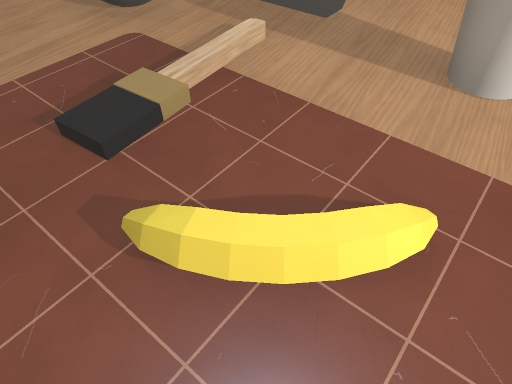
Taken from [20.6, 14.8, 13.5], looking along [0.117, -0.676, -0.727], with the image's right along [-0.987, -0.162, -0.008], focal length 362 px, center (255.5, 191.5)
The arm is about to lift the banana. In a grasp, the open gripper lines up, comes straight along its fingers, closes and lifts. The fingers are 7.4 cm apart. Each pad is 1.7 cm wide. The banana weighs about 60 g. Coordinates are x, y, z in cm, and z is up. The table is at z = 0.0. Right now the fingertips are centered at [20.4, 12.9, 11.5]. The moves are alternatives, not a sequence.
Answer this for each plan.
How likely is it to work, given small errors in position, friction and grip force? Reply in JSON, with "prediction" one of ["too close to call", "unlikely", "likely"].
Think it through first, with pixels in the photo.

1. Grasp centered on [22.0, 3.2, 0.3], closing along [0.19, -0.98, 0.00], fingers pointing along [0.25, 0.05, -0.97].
Open fingertips: [264, 153] and [273, 269]
Their height above the table: 0.3 cm
Way in: a finger hits the banana at [310, 240].
Answer: {"prediction": "unlikely"}

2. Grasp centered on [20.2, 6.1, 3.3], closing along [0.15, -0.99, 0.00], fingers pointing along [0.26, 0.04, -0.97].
Open fingertips: [318, 308] and [299, 148]
Their height above the table: 3.3 cm
Way in: clear.
Between the pads: nothing. They close 0.5 cm short of it.
Answer: {"prediction": "unlikely"}
